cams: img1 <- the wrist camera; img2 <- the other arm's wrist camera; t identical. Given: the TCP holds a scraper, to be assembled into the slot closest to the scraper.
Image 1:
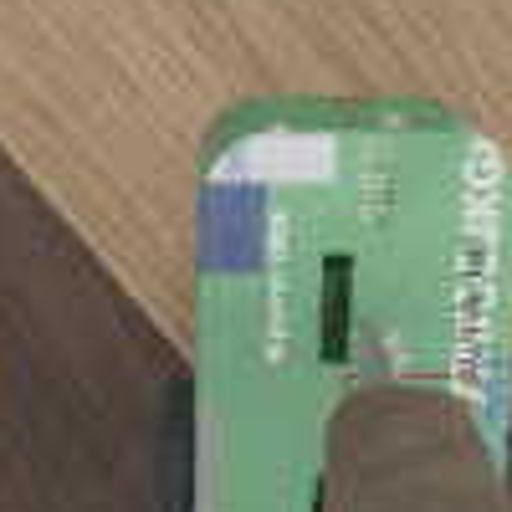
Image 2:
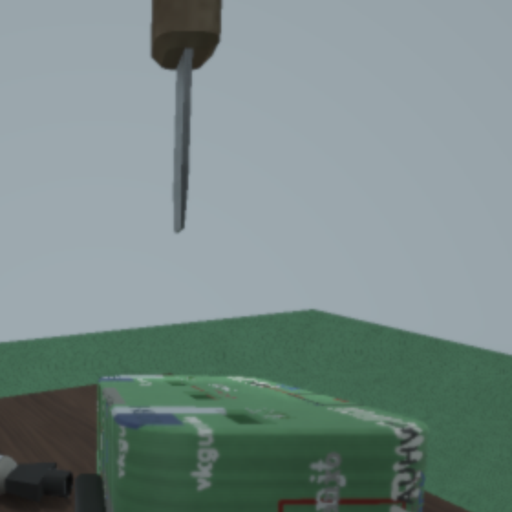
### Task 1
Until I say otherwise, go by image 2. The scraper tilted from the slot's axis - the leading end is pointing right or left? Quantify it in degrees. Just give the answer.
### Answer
0°
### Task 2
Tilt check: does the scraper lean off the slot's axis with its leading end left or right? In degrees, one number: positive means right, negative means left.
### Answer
0
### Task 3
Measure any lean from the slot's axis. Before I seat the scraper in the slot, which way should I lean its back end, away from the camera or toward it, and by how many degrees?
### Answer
Away from the camera, by 2 degrees.
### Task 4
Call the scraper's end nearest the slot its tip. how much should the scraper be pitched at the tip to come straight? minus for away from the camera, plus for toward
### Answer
+2°
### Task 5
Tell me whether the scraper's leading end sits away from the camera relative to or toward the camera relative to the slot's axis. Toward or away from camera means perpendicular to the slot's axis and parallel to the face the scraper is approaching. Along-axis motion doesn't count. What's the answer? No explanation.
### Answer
away
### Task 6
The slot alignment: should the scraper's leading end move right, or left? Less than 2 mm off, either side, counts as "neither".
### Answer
neither
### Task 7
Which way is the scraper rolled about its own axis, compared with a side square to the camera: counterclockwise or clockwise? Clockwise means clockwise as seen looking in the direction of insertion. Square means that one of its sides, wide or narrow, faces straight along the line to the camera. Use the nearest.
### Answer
counterclockwise
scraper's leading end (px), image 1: (359, 357)
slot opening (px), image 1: (335, 309)
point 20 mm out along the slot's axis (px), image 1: (351, 355)
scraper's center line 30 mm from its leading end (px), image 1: (394, 464)
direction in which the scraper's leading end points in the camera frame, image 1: [0.03, -0.34, 0.94]
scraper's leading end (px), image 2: (179, 231)
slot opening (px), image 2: (177, 382)
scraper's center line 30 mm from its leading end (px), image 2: (184, 63)
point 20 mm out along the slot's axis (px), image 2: (180, 278)
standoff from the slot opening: 29.2 mm
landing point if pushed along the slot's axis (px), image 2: (175, 381)
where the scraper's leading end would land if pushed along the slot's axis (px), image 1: (335, 290)
